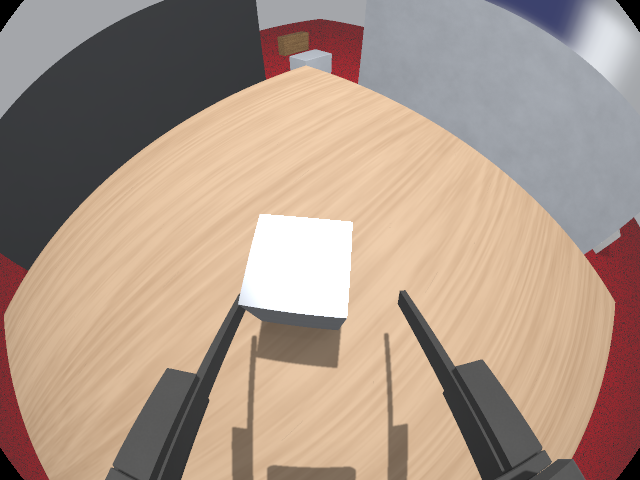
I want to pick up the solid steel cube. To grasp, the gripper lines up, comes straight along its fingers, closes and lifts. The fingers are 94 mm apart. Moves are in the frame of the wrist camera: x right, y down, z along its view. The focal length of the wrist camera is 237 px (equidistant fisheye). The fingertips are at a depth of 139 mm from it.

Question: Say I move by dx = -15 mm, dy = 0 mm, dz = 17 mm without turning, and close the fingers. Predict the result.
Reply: It swings in the fingers, since they grip too far from its center of mass.

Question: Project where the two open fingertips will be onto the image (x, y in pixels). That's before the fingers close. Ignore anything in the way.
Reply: (234, 293) and (370, 292)
